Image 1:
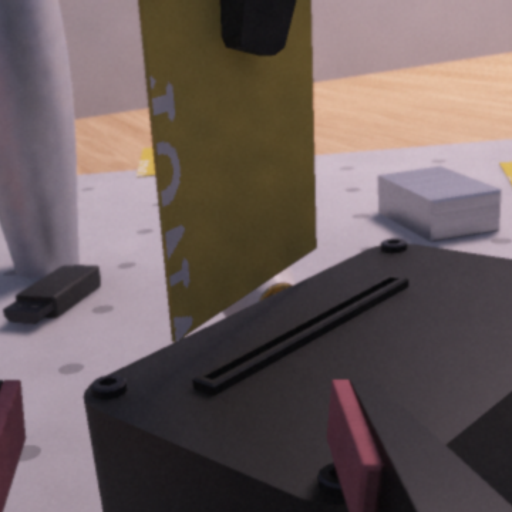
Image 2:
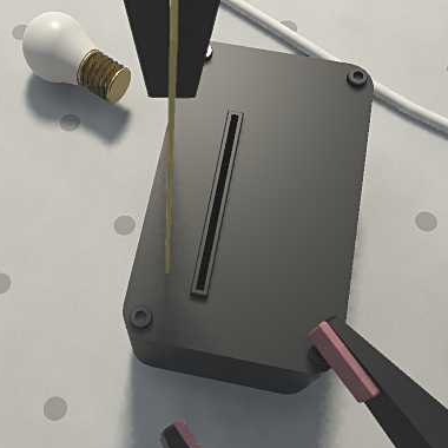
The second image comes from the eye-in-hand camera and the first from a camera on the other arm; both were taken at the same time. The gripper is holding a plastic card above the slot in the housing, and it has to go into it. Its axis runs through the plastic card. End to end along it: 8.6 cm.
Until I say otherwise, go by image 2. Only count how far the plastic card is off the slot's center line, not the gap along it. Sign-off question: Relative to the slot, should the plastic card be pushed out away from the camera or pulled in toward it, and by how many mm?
In toward the camera, 2.3 mm
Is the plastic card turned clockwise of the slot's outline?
No.
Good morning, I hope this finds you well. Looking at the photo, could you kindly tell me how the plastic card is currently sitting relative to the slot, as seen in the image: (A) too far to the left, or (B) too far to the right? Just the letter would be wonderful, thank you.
A
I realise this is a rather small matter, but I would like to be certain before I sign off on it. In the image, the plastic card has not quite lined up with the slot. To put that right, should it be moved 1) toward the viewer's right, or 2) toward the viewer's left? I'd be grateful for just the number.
1
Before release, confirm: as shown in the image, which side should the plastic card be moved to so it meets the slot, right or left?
Right
